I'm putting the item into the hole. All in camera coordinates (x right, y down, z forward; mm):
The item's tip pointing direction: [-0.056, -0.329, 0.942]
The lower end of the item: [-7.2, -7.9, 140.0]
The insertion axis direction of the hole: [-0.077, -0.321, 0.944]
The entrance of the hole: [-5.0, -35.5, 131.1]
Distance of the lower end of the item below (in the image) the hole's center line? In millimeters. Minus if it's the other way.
28.9

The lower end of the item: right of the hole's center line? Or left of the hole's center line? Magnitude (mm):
2.2 mm left

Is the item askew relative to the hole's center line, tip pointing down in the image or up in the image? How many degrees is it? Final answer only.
0°

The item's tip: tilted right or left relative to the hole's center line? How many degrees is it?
1° right
